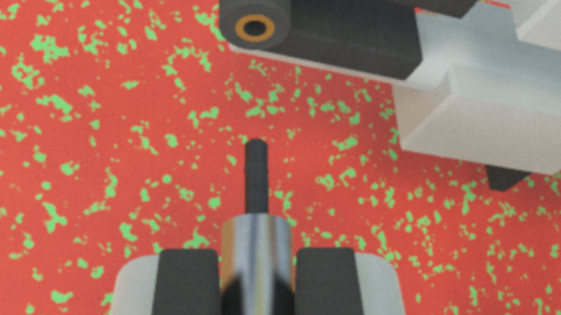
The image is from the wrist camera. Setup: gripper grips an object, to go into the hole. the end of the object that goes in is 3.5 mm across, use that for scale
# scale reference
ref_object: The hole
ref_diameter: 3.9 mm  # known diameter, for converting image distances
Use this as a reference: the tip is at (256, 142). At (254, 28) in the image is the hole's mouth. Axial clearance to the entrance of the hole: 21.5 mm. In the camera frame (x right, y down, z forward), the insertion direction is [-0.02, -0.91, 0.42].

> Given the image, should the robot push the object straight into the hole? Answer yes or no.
Yes. It's lined up and straight, so guide it straight in.

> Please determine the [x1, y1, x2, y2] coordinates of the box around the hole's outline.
[242, 19, 267, 36]

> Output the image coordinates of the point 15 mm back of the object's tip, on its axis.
(257, 235)

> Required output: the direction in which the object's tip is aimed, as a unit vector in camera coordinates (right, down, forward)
[-0.02, -0.91, 0.42]

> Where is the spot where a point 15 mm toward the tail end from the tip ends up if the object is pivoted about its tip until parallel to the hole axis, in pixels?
(257, 235)

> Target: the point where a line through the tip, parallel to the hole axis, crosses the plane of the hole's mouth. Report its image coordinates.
(254, 28)
